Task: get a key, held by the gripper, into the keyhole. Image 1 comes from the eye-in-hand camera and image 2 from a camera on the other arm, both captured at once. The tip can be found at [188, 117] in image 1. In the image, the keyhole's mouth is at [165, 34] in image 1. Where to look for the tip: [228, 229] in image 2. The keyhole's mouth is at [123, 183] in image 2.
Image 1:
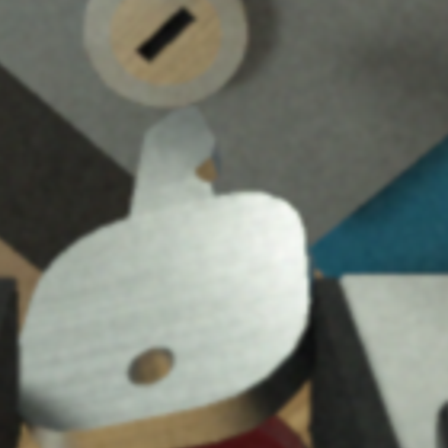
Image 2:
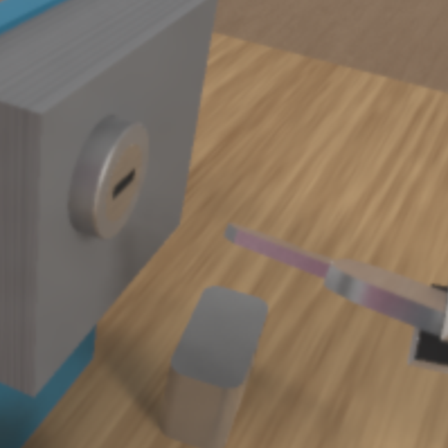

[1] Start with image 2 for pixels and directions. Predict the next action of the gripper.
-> Tilt the key's back end 2.3° toward the top of the picture and 4.1° to the far side, pivoting on its tip. Turn it 25.9° counterclockwise, as seen from its back end. Shift the key 2.0 mm toward the top of the picture and 2.6 mm to the near side. Then slide it straight in.
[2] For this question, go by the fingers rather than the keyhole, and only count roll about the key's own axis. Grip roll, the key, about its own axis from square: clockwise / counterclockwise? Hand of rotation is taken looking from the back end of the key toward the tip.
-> Counterclockwise
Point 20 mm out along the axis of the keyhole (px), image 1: [162, 102]
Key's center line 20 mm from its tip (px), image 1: [176, 224]
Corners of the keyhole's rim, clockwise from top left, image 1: [134, 50], [182, 4], [197, 18], [149, 63]
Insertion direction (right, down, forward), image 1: [0.02, -0.36, 0.93]
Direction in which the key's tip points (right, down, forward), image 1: [0.08, -0.41, 0.91]
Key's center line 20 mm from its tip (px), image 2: [333, 270]
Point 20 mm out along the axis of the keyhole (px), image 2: [224, 216]
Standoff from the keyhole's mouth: 20.9 mm
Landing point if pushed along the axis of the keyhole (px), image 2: [124, 195]
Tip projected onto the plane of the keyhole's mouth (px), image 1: [187, 44]
